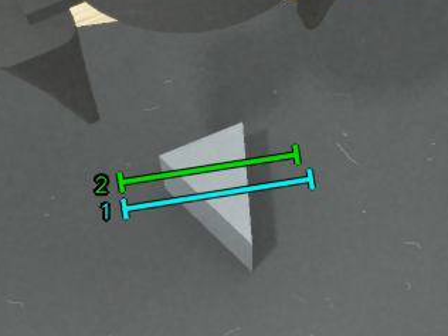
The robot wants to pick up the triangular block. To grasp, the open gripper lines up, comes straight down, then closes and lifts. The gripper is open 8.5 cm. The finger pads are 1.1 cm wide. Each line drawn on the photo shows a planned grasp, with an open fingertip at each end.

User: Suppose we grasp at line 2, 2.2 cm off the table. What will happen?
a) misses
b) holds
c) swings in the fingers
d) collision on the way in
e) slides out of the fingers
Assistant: b
